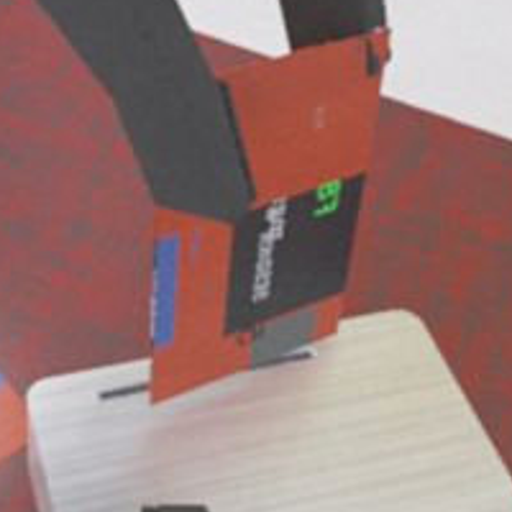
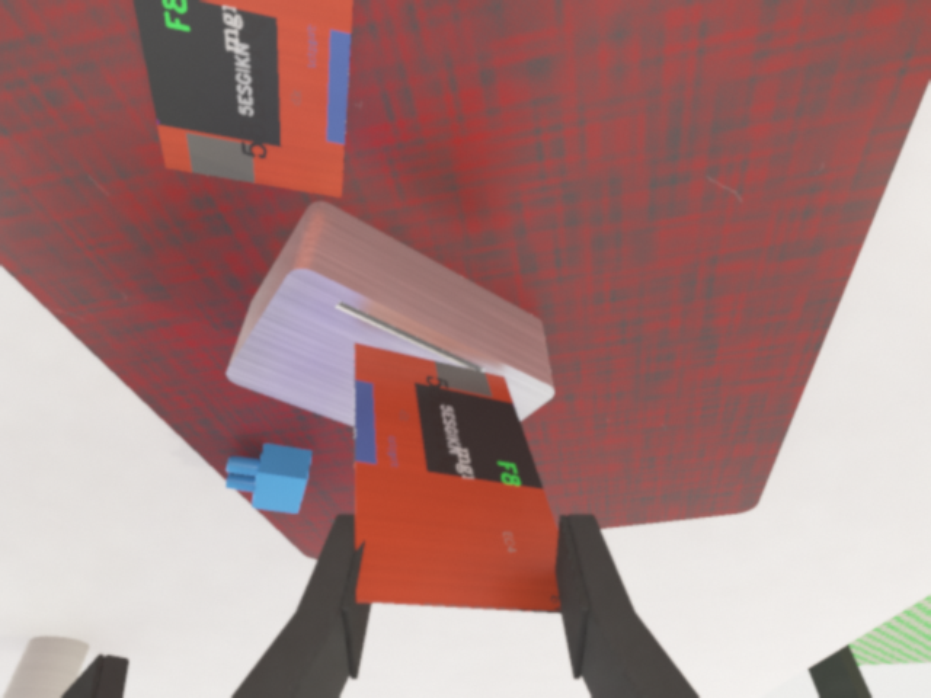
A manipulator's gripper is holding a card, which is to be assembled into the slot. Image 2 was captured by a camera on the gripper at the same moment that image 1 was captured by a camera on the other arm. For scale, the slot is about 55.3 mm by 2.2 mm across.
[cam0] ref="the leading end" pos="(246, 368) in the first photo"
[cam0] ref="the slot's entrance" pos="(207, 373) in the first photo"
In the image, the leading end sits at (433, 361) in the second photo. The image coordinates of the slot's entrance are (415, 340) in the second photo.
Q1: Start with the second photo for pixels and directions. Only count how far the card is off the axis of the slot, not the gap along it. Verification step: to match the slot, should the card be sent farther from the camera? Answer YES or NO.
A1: NO

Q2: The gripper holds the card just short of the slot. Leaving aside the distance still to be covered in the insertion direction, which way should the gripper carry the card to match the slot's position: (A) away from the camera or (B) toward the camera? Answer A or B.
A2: B

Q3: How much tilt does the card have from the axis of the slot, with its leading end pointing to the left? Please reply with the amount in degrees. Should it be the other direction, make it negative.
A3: 7

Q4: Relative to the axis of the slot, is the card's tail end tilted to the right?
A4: yes

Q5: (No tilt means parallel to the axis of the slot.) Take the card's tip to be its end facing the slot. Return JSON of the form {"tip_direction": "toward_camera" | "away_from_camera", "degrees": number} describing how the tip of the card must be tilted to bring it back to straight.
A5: {"tip_direction": "toward_camera", "degrees": 10}

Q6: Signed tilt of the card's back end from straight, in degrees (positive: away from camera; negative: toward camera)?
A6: -10°

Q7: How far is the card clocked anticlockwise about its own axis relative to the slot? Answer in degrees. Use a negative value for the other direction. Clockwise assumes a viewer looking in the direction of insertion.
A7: 12

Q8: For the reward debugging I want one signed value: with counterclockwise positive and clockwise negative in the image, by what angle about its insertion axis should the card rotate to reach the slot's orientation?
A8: -12°

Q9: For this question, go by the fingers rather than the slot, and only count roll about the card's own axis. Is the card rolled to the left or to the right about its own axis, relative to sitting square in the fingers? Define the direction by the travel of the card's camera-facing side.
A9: right

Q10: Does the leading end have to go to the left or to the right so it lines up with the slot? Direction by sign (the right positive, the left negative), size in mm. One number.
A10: -6
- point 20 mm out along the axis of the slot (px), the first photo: (218, 328)
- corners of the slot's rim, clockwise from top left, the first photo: (99, 391), (310, 349), (313, 356), (101, 399)
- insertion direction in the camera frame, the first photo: [0.00, 0.66, 0.75]
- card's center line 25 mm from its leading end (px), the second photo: (442, 412)
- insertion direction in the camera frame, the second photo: [-0.03, -0.73, 0.68]
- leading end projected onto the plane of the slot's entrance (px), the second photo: (433, 354)
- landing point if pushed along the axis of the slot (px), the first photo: (244, 375)

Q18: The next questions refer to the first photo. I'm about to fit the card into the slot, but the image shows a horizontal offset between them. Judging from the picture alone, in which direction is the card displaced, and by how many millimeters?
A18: Right, 9 mm.

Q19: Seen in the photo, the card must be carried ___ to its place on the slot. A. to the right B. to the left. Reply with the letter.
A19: B
